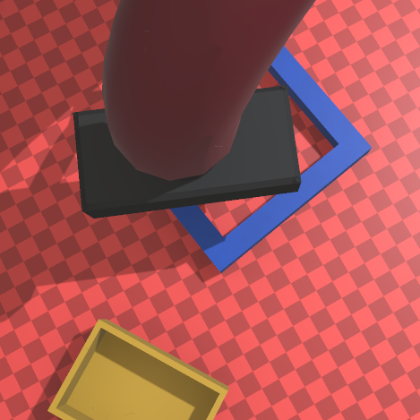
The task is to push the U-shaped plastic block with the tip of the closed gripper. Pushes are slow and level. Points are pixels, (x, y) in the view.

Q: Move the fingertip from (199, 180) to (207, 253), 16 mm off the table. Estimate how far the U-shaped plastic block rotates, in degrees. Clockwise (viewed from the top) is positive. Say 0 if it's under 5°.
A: -22
